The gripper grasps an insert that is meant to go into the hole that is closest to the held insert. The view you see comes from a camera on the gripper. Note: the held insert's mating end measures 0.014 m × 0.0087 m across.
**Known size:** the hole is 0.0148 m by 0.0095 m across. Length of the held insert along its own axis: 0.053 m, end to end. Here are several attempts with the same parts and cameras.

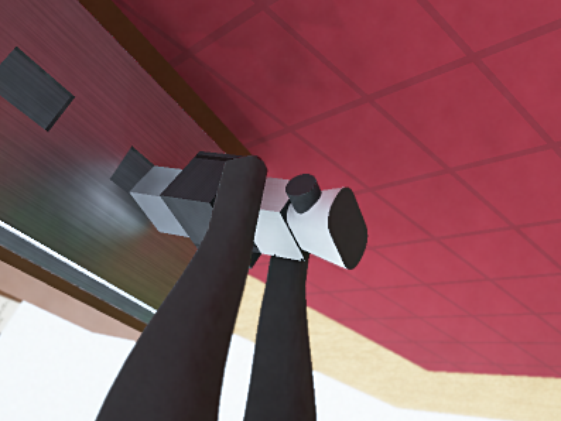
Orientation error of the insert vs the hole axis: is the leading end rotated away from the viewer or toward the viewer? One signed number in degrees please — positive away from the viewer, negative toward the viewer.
-1
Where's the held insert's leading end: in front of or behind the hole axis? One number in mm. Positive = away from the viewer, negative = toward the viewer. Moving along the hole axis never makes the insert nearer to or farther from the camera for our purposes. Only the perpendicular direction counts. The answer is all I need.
2.1
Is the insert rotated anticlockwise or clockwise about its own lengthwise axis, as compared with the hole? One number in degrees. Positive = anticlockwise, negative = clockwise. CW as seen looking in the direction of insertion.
-12

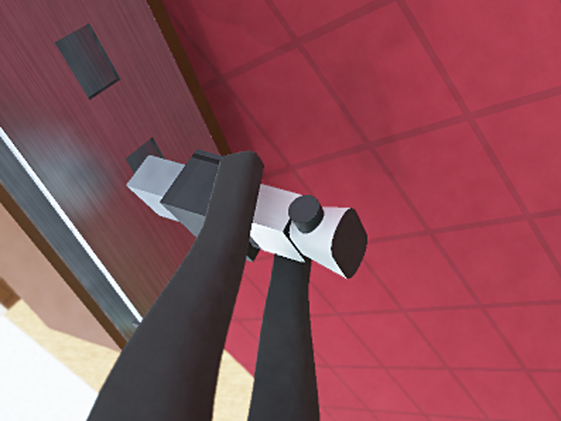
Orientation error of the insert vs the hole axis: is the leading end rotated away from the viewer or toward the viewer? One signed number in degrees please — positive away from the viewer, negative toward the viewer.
-6
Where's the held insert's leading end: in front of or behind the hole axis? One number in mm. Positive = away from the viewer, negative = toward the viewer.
-9.1
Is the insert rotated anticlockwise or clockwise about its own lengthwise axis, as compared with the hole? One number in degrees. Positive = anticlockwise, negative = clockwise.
16

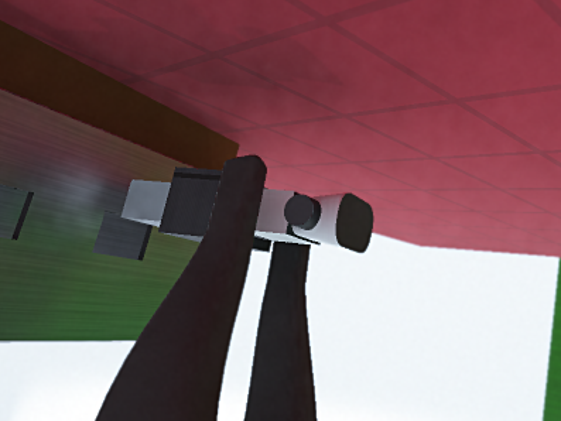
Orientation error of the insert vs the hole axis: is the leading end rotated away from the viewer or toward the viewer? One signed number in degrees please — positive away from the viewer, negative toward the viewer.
-2
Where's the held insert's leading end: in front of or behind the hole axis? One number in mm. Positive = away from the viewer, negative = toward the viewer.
0.3
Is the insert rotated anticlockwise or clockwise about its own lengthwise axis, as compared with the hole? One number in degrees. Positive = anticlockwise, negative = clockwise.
0

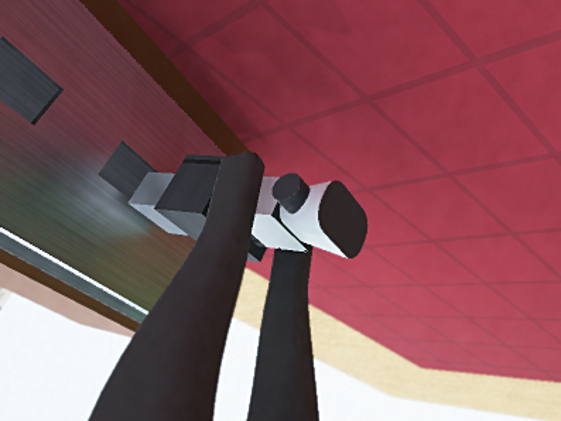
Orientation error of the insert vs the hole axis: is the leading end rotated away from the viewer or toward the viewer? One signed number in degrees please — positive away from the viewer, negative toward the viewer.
2
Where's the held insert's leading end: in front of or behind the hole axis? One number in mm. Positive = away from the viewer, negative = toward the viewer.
6.3
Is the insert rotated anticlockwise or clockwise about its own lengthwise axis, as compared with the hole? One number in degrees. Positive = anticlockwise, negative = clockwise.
0

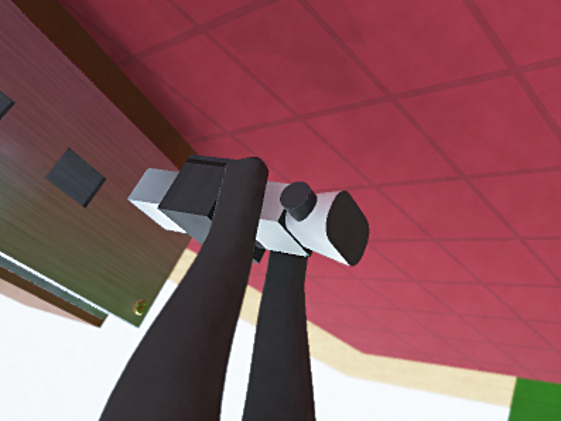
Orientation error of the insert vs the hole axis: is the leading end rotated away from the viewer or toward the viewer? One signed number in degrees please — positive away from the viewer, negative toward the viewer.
2
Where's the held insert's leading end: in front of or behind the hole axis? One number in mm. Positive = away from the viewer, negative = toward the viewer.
-1.5
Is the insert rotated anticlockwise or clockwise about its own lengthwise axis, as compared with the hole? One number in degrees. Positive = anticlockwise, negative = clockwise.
0

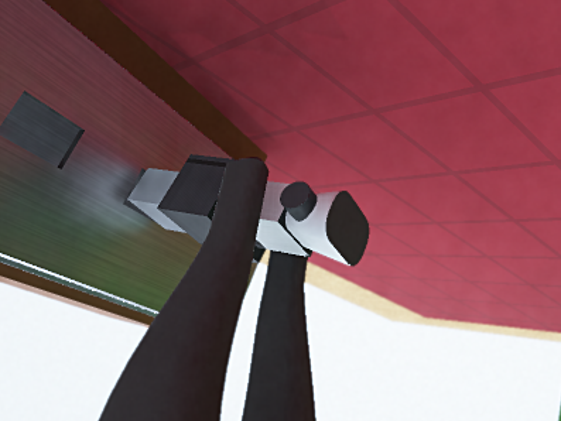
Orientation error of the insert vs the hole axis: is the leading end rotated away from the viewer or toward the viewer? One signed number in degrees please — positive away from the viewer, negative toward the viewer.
0
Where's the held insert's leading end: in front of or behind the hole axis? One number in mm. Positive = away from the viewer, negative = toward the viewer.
-1.8
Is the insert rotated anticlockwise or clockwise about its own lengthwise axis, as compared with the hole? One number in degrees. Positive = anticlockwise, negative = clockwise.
-7
